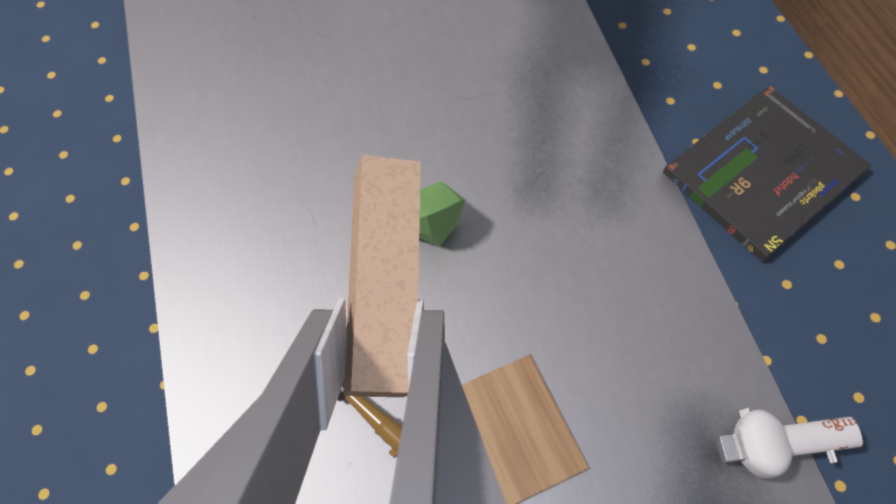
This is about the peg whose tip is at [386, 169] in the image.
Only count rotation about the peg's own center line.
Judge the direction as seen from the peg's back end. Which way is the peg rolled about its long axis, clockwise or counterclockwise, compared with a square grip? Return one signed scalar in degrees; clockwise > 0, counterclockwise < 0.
+16.7
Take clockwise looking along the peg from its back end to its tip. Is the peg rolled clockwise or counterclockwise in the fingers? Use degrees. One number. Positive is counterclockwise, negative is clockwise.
-16.7
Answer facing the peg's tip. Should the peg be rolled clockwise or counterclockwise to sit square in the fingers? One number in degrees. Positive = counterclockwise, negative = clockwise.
-16.7
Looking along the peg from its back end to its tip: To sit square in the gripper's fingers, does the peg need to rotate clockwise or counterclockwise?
Counterclockwise
